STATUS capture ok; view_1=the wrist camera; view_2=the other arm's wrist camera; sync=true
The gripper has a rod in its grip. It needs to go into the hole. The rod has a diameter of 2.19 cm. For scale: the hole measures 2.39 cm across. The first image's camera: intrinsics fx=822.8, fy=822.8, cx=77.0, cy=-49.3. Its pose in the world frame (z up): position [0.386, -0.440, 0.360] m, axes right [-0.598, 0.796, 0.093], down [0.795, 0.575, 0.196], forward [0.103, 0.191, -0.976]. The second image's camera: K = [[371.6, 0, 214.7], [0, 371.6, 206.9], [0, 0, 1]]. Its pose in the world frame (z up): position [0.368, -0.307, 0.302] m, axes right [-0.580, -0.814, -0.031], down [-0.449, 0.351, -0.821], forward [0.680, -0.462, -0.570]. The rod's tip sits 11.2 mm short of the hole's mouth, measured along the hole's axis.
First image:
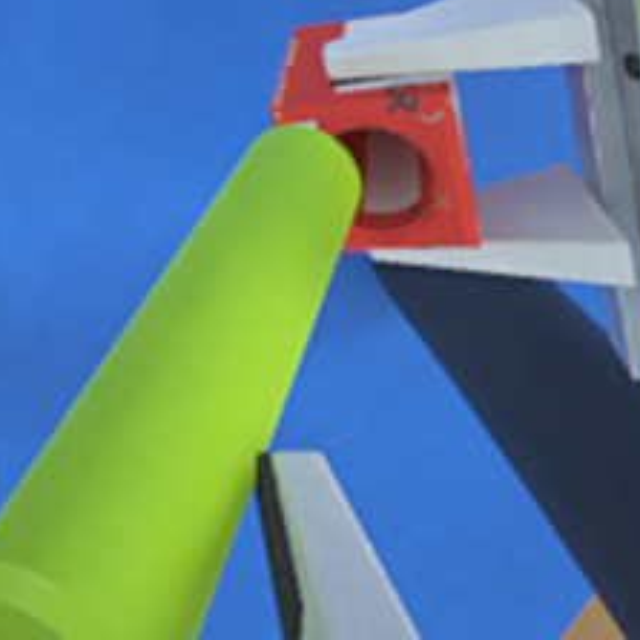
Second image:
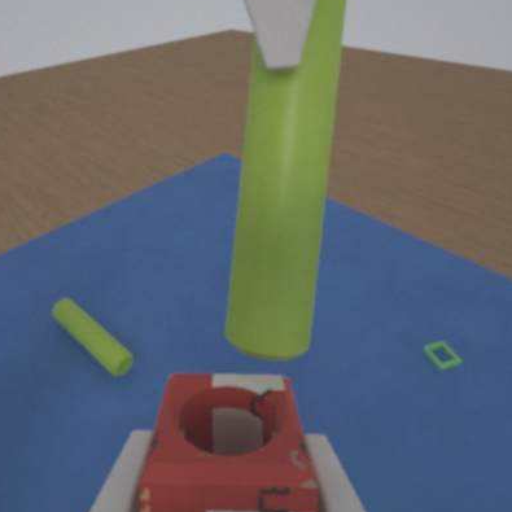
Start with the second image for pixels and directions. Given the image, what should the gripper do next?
Tilt the rod's rear end 5.1° left and 6.6° closer to the camera, pivoting on its tip. Move the rod 9.3 mm left and 11.0 mm closer to the camera. Then slide it straight in.
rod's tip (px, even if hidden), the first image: (303, 173)
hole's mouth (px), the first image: (371, 184)
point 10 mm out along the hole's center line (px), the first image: (370, 212)
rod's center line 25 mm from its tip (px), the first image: (268, 240)
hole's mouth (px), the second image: (227, 410)
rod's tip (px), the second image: (265, 345)
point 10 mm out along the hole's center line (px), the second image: (227, 371)
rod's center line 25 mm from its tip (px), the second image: (275, 250)
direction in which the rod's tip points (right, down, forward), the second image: [-0.10, 0.99, 0.04]
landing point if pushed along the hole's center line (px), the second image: (265, 384)
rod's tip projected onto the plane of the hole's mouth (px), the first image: (308, 144)
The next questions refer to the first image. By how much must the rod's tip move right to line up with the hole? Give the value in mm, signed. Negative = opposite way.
+12.9
